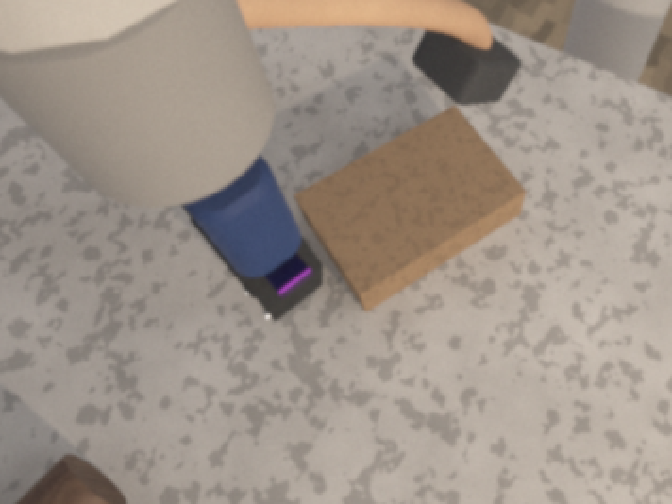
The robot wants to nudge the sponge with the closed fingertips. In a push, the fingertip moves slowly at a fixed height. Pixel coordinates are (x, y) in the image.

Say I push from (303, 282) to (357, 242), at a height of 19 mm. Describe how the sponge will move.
It slides along with almost no turn.
